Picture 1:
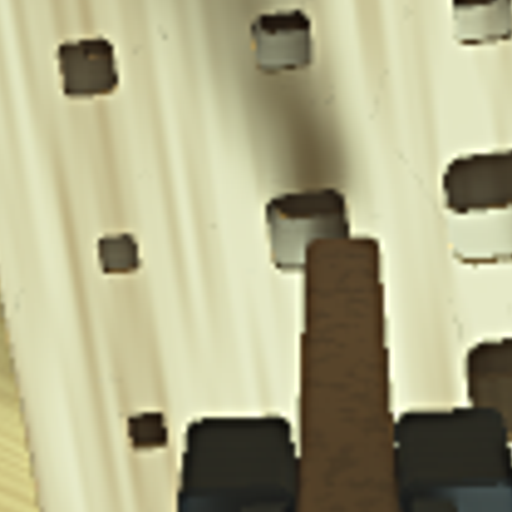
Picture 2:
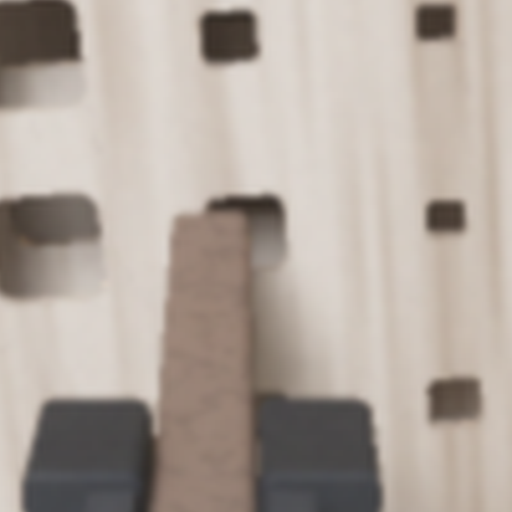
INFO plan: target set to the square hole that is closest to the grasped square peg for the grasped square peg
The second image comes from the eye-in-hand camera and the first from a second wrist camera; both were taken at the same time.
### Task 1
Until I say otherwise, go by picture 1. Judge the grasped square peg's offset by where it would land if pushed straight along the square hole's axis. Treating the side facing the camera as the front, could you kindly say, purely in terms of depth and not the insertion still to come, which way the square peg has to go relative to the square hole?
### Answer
Toward the front
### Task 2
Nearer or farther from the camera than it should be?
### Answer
farther
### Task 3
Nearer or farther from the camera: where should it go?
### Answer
nearer
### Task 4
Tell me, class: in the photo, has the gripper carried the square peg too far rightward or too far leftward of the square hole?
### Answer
It has carried it too far rightward.
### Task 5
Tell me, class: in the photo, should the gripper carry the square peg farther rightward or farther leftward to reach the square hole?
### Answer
It should carry it farther leftward.
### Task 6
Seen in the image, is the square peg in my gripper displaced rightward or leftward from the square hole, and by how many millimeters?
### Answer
Rightward, 3.8 mm
